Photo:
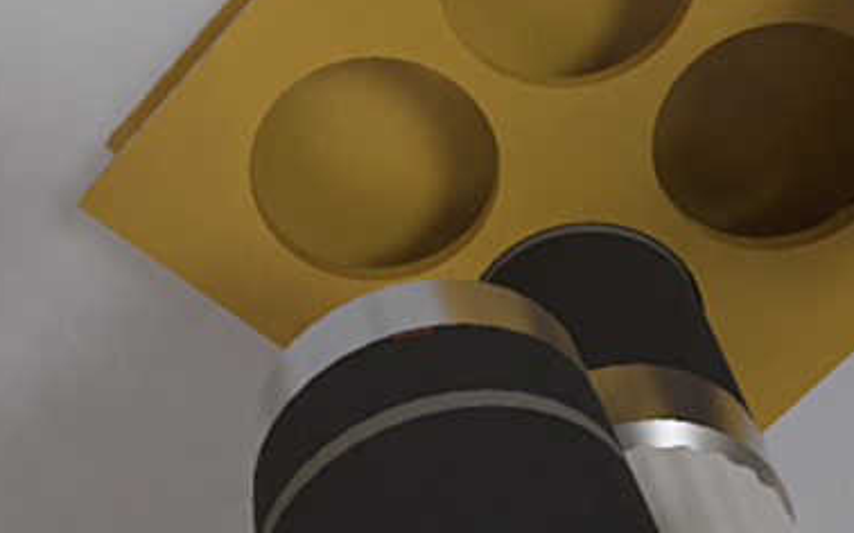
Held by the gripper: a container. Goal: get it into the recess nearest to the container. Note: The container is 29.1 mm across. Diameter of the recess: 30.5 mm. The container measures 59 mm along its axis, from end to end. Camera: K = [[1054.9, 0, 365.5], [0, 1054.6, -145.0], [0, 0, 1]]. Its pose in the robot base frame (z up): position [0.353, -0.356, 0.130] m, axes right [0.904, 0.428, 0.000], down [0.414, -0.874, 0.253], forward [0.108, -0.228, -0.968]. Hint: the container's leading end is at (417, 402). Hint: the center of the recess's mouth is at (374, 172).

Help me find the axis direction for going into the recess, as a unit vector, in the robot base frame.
[0.00, 0.00, -1.00]

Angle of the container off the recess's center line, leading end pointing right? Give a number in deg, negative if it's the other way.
-8

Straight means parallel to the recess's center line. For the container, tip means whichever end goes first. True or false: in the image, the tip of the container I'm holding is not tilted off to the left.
False

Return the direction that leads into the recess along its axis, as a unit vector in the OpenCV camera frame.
[0.00, -0.25, 0.97]

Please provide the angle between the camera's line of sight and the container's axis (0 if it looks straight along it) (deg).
47

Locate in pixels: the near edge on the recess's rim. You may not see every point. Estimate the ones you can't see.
(370, 57)

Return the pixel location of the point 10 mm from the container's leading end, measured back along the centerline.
(442, 504)

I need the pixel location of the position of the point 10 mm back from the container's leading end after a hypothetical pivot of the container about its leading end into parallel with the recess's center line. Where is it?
(423, 499)

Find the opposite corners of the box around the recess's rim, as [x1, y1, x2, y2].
[249, 57, 500, 281]

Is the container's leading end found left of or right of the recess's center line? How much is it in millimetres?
3.4 mm right

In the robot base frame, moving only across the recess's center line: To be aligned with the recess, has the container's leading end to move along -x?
yes

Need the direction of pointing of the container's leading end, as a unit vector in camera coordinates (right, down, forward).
[-0.15, -0.31, 0.94]

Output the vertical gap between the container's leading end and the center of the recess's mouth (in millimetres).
37.1

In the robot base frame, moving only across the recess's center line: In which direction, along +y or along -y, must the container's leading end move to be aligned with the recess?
-y

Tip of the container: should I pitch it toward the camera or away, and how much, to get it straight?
Away, 4°

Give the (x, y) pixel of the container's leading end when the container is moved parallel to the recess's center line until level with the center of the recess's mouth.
(402, 171)

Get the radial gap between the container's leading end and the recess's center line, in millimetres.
3.4
